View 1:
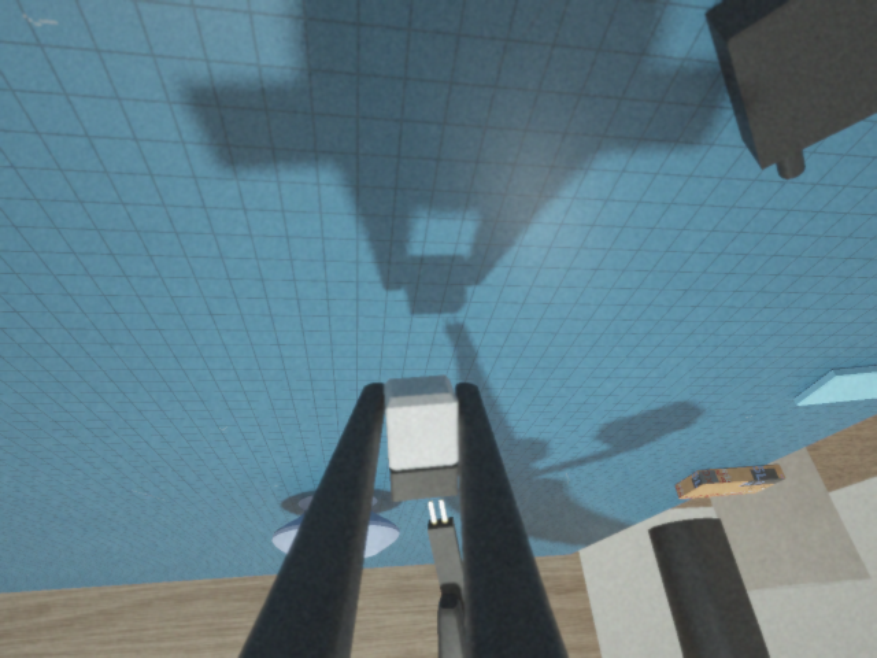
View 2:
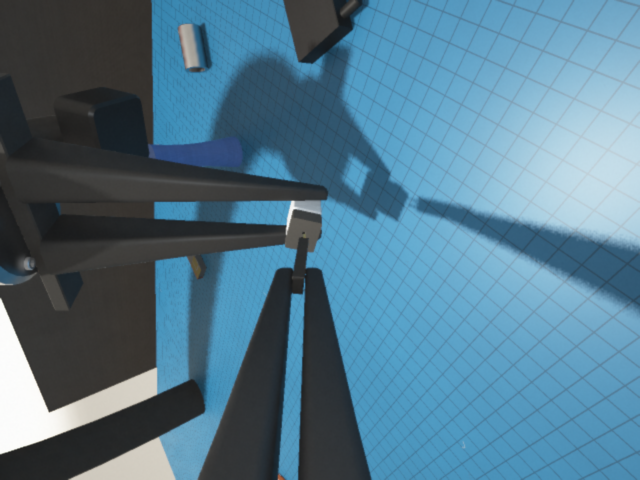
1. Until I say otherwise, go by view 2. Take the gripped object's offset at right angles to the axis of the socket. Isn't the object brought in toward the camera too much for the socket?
Yes
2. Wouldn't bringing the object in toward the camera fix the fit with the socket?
No
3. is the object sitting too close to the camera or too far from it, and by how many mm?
too close to the camera, 2.8 mm
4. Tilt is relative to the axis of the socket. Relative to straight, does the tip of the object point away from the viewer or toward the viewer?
away
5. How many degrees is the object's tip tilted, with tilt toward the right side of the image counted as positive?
3°
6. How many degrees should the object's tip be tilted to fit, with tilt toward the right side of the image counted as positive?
-3°
